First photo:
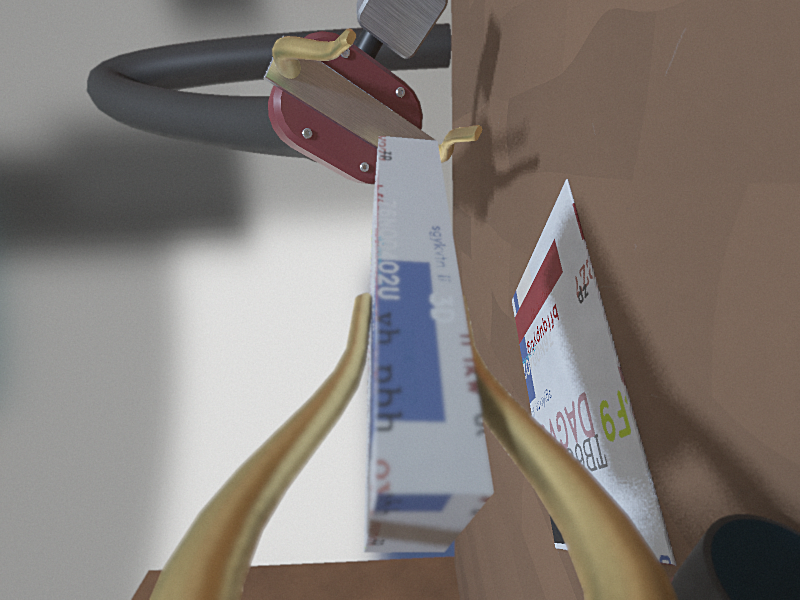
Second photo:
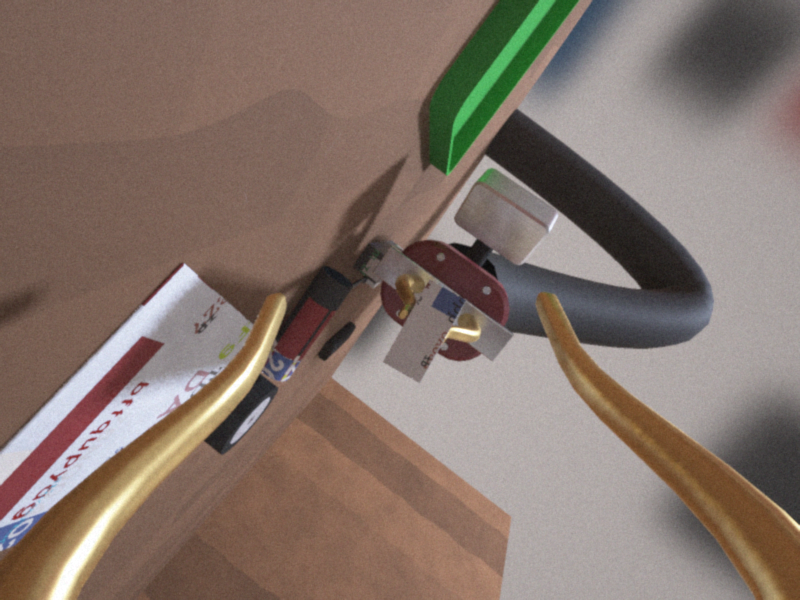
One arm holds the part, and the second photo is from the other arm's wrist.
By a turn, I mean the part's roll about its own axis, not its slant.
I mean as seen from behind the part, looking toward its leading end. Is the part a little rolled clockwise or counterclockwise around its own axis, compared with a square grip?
Clockwise
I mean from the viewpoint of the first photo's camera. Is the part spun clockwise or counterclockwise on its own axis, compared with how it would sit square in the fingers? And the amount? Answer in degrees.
Clockwise, 7°
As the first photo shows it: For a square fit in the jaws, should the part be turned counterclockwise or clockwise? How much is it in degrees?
Counterclockwise, 7°
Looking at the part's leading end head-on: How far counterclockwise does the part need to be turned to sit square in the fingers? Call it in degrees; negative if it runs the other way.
-7
